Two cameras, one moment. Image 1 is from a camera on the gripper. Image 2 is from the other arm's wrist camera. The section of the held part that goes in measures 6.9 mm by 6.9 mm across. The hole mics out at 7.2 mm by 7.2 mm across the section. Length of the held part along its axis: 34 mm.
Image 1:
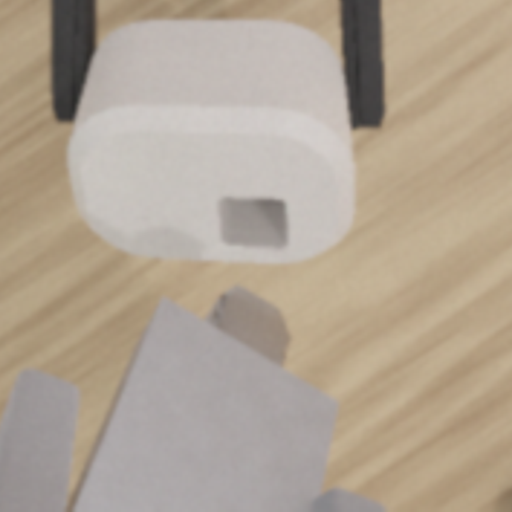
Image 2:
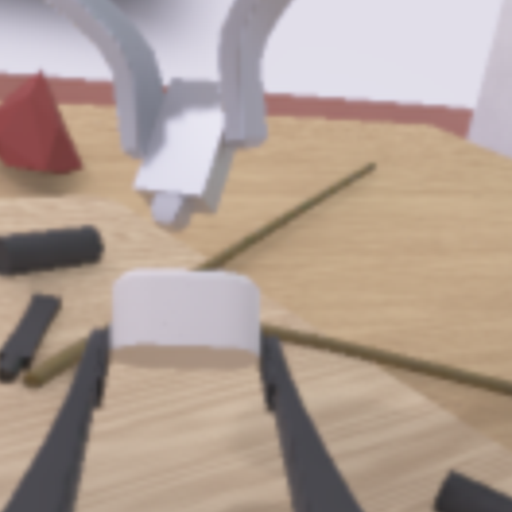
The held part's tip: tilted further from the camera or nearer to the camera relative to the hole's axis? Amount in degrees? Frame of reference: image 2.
0°
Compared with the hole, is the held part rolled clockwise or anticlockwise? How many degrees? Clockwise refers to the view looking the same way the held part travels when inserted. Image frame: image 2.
Clockwise, 24°
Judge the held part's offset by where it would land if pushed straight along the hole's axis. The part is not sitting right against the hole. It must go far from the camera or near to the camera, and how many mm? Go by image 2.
Far from the camera, by 3.5 mm.
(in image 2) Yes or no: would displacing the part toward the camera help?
No
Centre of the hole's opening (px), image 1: x=253, y=223
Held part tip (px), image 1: x=251, y=309
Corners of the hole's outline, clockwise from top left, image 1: x=217, y=197, x=286, y=200, x=288, y=249, x=221, y=246
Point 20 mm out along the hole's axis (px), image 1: x=249, y=417
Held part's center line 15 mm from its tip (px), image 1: x=197, y=479
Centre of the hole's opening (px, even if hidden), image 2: x=165, y=288
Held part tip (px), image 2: x=166, y=227
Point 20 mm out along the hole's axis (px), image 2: x=168, y=201
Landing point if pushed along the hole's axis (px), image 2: x=164, y=283
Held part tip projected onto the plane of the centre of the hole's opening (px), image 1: x=253, y=199
